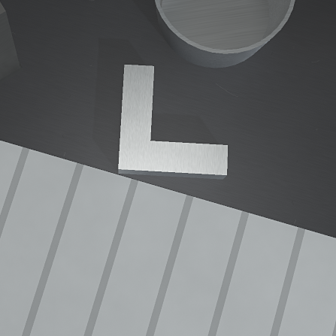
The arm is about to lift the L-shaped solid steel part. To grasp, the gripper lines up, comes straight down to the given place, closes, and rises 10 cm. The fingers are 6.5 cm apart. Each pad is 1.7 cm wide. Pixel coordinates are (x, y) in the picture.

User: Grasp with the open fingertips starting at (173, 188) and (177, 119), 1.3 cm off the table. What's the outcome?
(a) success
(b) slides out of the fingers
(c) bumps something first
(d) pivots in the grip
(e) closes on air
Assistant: a
